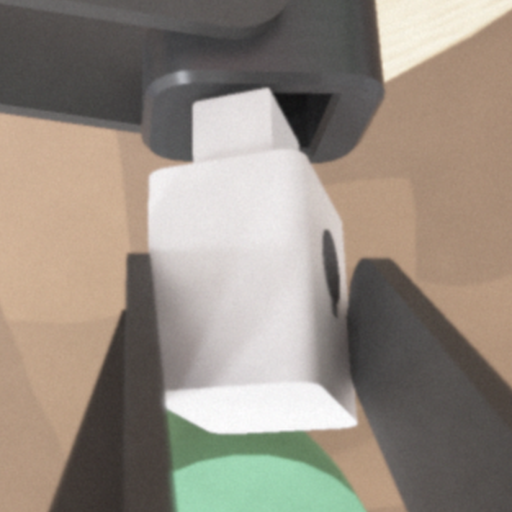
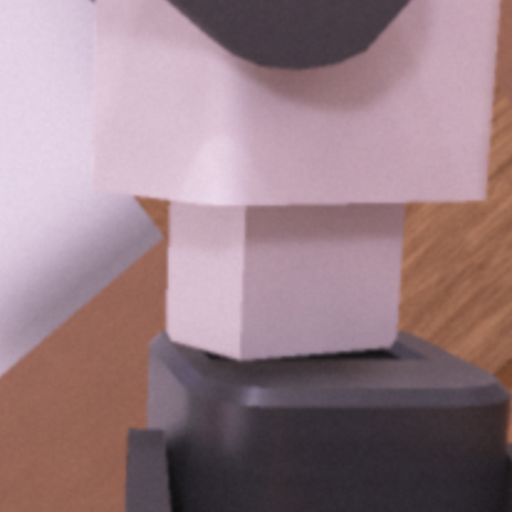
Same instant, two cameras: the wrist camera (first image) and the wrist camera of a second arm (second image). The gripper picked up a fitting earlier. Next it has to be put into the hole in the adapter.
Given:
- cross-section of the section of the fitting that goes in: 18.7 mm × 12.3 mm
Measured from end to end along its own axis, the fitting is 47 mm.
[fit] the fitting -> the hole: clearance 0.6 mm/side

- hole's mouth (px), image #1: [280, 125]
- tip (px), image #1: [247, 120]
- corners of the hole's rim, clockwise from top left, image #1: [248, 94], [334, 96], [309, 153], [232, 151]
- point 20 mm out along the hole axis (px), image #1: [286, 236]
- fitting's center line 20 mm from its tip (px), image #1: [251, 234]
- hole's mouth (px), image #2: [303, 346]
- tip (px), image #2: [280, 343]
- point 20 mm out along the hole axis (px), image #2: [312, 148]
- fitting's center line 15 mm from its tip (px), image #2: [287, 188]
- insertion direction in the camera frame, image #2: [-0.02, 0.98, 0.20]
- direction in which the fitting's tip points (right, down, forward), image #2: [-0.02, 0.98, 0.20]
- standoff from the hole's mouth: 1.3 mm
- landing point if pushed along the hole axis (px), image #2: [280, 357]
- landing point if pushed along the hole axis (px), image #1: [247, 113]
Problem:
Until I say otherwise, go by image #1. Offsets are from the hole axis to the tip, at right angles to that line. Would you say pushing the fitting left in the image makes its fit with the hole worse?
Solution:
Yes
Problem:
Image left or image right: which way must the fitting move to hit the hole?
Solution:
Image right
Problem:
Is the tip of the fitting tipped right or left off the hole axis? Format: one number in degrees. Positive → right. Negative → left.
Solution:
0.0
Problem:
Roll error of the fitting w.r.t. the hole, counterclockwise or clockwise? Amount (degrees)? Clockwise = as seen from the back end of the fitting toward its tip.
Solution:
23.8° counterclockwise
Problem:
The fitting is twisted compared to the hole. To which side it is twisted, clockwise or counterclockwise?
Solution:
Counterclockwise
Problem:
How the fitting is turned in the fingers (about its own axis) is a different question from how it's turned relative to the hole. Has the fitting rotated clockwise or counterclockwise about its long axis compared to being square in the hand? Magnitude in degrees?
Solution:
23.8° counterclockwise
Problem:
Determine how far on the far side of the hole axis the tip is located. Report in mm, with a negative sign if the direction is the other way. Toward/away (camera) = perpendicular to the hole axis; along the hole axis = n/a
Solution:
-4.9
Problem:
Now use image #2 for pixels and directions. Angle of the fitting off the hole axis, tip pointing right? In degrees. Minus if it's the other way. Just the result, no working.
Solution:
0.0
